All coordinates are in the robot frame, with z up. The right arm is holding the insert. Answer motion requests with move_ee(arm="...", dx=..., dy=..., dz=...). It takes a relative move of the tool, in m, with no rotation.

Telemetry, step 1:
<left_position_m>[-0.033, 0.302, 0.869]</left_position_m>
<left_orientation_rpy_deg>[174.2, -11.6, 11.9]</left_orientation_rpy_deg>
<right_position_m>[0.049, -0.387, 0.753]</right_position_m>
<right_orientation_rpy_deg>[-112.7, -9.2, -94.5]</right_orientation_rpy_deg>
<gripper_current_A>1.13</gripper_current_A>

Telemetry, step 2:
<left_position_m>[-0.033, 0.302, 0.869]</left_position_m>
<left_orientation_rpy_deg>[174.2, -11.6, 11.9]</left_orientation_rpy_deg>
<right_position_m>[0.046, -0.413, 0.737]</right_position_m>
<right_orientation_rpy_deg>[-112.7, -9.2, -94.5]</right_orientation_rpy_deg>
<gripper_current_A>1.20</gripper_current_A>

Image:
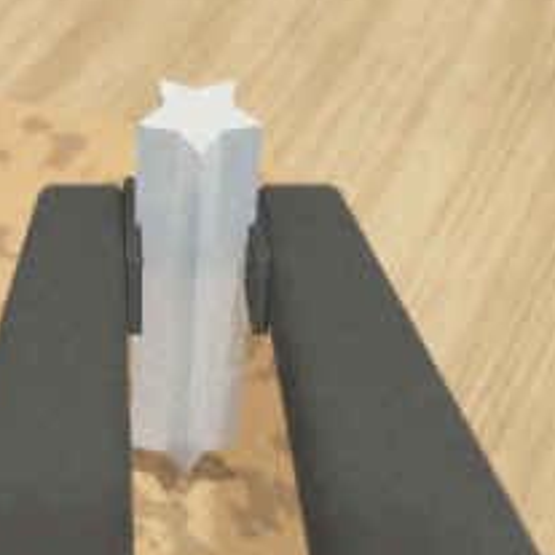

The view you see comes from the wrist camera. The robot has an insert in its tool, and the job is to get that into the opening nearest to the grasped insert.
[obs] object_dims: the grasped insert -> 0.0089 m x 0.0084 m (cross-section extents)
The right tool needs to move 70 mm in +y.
move_ee(arm="right", dx=0.000, dy=0.070, dz=0.000)
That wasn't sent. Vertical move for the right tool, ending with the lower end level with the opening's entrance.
move_ee(arm="right", dx=0.000, dy=0.000, dz=-0.002)
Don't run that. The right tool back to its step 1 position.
move_ee(arm="right", dx=0.003, dy=0.026, dz=0.016)
